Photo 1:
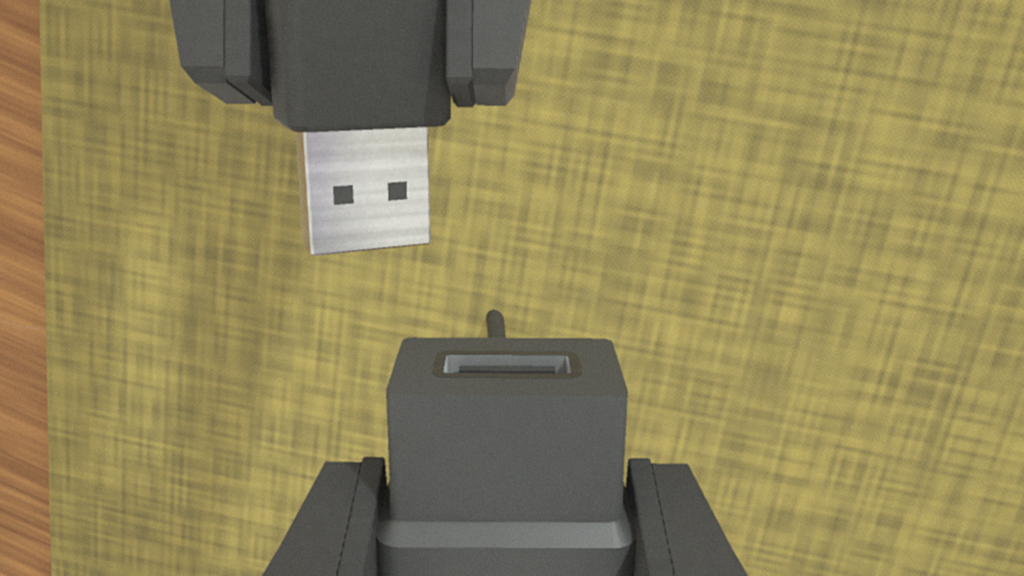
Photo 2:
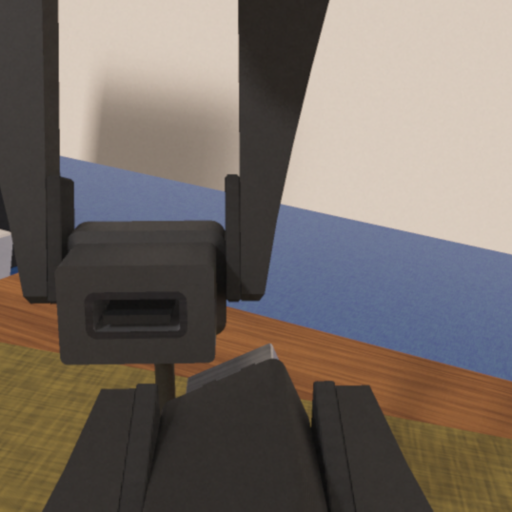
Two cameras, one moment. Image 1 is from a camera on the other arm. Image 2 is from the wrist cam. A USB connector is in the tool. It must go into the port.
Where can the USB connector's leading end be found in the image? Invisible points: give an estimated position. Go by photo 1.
[367, 245]

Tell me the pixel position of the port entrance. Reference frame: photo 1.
[507, 364]

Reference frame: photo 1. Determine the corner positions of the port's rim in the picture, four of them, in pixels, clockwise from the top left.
[446, 354], [567, 355], [570, 374], [443, 373]

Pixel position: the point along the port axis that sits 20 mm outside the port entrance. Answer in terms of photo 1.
[508, 162]

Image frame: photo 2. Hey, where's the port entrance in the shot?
[136, 315]

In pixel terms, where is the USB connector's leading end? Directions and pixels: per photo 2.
[235, 374]

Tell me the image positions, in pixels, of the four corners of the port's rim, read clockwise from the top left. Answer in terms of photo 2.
[91, 299], [179, 298], [179, 330], [93, 331]

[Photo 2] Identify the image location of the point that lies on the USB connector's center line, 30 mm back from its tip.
[236, 498]

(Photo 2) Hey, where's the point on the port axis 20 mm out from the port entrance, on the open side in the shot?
[117, 370]

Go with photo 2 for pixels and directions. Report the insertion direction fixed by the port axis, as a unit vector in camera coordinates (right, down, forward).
[-0.03, -0.24, 0.97]

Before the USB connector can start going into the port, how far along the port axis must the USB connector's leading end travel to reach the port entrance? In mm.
10.8 mm

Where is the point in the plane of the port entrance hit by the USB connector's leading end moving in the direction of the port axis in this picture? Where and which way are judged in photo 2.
[235, 344]

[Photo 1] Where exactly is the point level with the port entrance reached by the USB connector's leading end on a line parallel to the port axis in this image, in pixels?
[371, 346]

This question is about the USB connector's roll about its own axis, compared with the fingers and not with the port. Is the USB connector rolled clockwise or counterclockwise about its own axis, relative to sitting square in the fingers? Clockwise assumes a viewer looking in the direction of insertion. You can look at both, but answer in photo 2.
Counterclockwise

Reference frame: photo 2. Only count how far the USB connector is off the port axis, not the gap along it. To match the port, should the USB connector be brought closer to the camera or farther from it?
Closer

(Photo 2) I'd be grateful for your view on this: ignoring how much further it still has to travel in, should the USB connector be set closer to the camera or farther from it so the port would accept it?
closer

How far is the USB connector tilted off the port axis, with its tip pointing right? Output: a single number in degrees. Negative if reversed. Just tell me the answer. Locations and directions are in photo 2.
0.0

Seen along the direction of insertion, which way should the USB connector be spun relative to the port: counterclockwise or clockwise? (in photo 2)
It should be spun clockwise.

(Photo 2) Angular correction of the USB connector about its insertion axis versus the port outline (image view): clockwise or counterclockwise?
clockwise

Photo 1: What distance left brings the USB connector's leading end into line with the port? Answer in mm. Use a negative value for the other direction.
-13.6

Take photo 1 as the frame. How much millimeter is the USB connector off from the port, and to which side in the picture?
13.6 mm to the left
